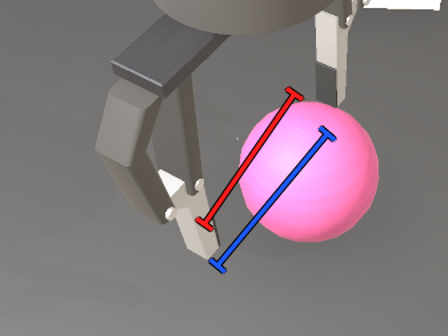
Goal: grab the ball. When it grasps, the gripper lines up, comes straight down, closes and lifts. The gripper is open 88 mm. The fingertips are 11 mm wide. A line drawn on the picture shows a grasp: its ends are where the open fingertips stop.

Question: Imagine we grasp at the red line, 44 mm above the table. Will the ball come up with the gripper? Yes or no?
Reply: No
